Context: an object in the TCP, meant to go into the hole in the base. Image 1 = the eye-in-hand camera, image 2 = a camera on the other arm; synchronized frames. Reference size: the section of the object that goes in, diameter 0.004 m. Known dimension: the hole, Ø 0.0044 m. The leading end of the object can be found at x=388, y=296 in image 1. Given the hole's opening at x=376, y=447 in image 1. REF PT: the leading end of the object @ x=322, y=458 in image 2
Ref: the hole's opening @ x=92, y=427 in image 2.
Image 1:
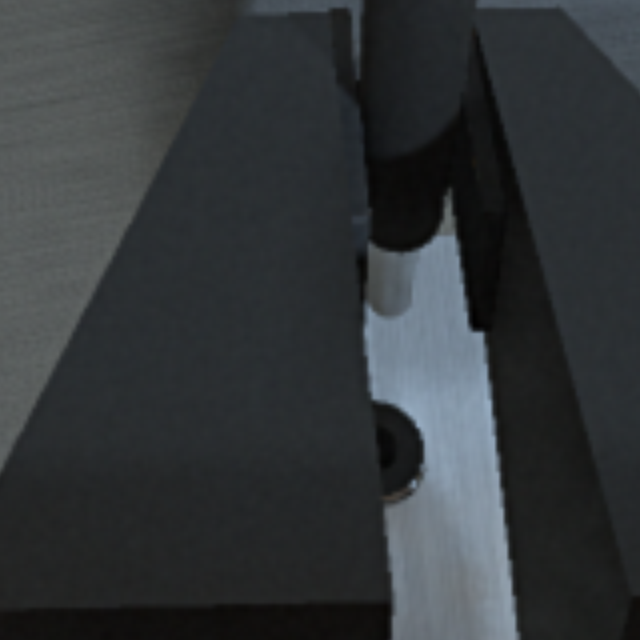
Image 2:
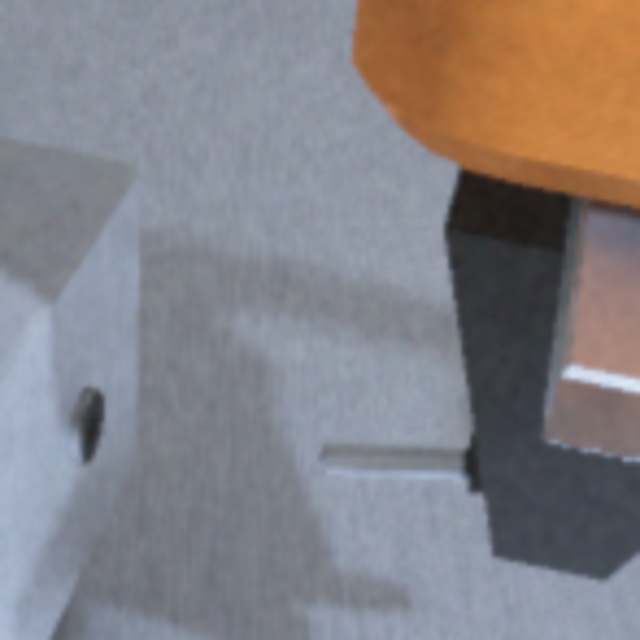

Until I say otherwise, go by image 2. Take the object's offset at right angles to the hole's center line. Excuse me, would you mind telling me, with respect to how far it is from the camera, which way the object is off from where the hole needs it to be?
Too near the camera
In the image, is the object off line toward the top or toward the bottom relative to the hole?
Toward the top
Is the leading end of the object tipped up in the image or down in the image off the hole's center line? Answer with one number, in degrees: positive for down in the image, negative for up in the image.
10
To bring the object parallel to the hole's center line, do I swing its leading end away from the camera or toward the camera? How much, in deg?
toward, 7°
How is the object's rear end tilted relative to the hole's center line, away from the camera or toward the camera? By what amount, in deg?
toward, 7°
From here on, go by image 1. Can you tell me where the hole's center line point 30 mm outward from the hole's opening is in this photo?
x=386, y=262
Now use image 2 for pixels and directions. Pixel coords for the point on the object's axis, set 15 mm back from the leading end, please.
x=444, y=462
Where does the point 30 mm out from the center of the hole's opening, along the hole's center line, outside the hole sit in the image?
x=323, y=478
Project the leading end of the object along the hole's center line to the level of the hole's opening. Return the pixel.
x=92, y=408
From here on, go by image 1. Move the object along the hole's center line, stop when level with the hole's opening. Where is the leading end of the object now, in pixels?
x=378, y=477
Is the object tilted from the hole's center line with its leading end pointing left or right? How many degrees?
left, 1°
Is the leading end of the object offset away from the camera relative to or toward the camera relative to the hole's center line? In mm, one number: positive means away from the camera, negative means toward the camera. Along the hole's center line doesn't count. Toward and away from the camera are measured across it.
-2.9
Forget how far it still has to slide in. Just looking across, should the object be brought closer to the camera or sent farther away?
farther away
